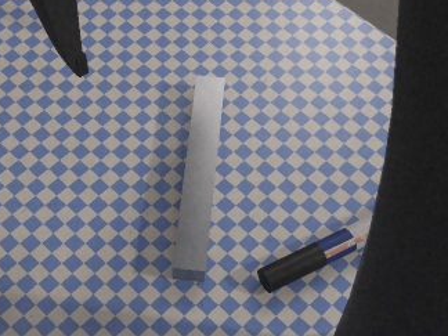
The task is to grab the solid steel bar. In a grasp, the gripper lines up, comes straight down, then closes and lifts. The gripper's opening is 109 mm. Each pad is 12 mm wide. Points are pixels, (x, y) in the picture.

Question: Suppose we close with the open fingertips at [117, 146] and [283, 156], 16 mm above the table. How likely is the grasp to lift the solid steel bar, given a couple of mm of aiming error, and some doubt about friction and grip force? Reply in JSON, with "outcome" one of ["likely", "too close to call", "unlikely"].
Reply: {"outcome": "too close to call"}
